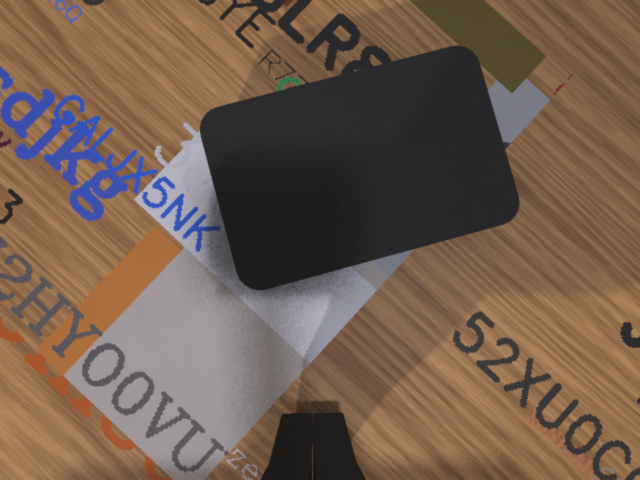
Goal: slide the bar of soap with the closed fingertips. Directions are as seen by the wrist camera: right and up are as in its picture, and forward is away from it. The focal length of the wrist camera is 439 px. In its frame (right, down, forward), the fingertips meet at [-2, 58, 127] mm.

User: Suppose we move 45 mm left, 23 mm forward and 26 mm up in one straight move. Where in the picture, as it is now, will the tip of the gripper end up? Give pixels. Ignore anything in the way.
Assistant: [182, 334]

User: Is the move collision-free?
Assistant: No.

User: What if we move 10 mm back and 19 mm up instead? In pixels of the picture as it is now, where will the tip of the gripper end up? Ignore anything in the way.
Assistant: [312, 388]
